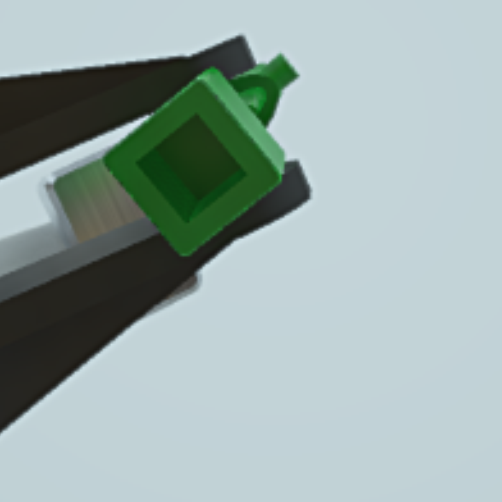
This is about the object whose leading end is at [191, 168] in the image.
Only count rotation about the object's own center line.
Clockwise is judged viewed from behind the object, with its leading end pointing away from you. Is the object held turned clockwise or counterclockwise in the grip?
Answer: clockwise
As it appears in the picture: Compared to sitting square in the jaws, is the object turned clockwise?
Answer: no
